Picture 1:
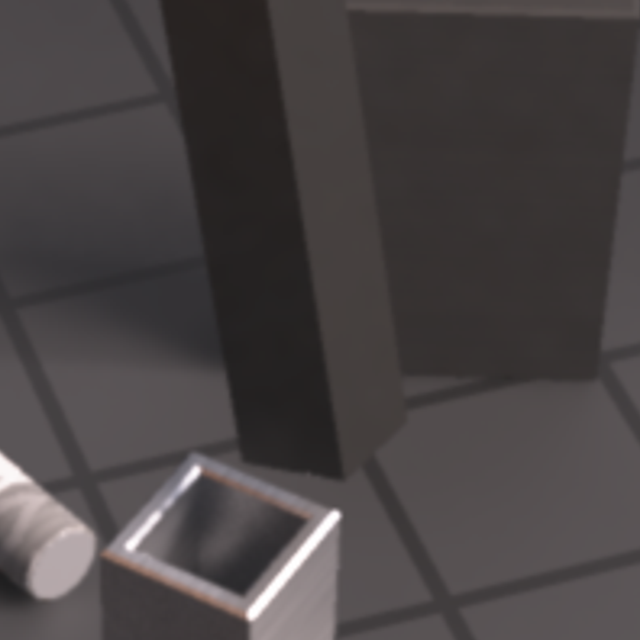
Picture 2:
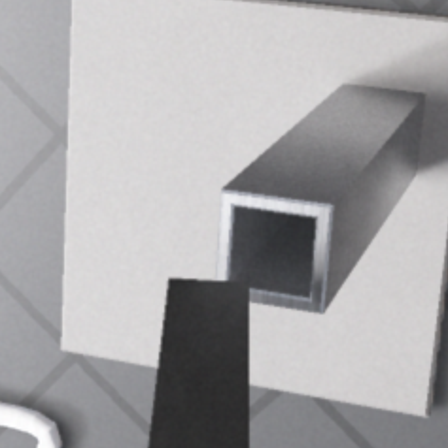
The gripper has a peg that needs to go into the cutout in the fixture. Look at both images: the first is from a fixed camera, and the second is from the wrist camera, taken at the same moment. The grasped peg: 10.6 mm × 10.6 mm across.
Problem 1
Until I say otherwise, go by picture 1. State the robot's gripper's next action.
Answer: Tilt the peg's back end 10 degrees right and 14 degrees toward the camera, pivoting on its leading end. Move the peg 8.9 mm left and 3.3 mm toward the camera. Then slide it straight in.
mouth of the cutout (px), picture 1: (220, 531)
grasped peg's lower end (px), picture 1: (325, 444)
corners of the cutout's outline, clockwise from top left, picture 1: (199, 469), (308, 516), (242, 594), (131, 545)
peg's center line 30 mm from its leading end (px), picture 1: (273, 129)
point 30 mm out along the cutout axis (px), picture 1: (223, 272)
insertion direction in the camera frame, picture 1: [0.00, 0.66, 0.75]
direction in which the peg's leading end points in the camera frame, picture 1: [0.17, 0.82, 0.55]
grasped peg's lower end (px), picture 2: (206, 314)
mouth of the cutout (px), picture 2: (271, 252)
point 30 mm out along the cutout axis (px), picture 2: (204, 328)
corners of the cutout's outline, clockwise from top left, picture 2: (233, 206), (316, 218), (309, 299), (227, 285)
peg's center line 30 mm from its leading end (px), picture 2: (198, 442)
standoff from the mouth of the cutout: 7.8 mm
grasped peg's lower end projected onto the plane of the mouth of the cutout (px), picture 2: (223, 295)
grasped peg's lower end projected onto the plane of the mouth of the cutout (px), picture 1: (322, 507)

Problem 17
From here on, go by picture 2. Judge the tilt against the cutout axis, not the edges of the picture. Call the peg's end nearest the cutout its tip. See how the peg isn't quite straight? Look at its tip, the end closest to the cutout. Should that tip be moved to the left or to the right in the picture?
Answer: Right

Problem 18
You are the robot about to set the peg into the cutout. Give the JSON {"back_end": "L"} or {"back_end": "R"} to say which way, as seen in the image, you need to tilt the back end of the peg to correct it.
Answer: {"back_end": "L"}
